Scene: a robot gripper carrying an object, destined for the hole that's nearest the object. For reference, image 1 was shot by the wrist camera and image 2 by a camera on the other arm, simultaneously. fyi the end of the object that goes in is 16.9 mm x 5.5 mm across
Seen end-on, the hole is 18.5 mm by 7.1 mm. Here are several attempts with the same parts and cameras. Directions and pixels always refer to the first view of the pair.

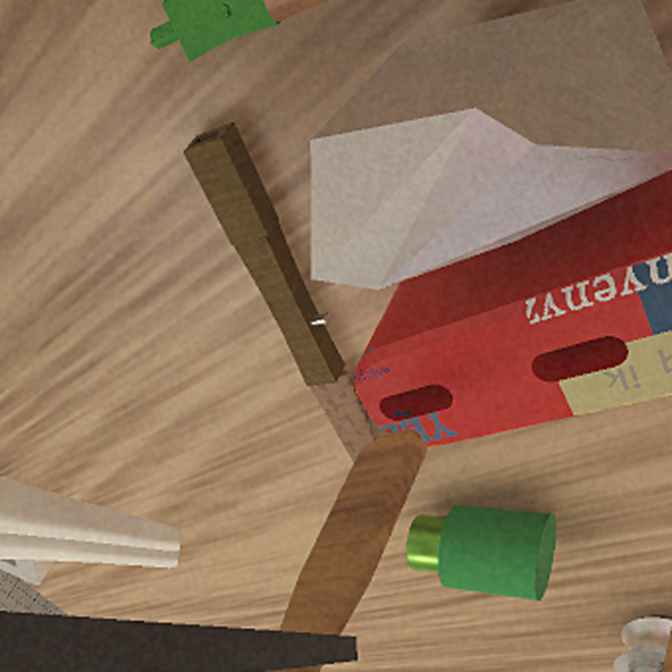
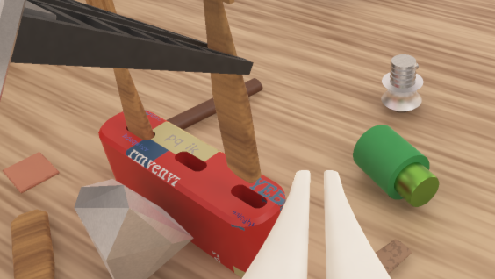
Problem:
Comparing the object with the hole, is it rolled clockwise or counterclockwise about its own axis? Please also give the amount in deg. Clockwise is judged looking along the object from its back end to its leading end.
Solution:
0.0°

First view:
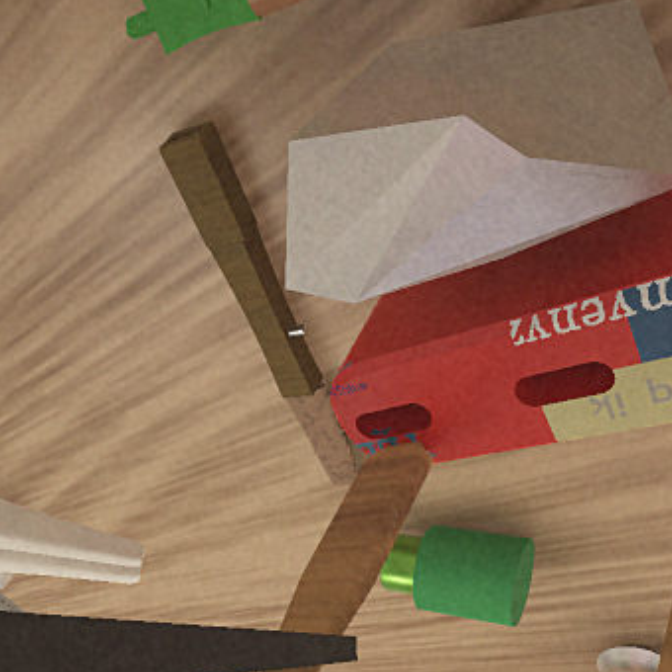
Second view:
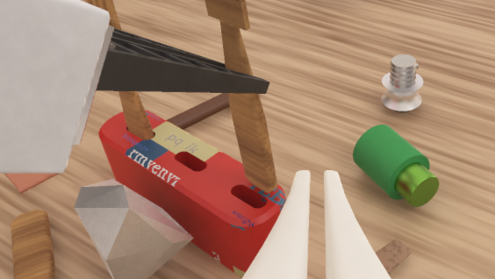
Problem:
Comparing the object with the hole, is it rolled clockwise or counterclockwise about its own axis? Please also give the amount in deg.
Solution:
clockwise, 1.0°
